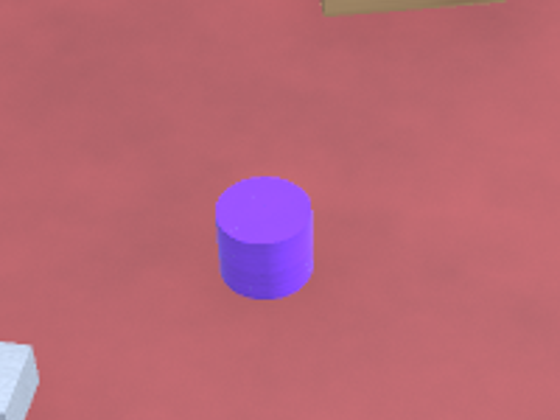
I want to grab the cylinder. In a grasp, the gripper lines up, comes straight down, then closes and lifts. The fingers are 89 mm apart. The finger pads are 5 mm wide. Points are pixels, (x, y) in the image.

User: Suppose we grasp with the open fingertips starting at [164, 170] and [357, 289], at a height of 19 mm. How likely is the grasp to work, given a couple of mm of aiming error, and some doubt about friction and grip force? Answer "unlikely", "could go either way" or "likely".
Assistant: likely
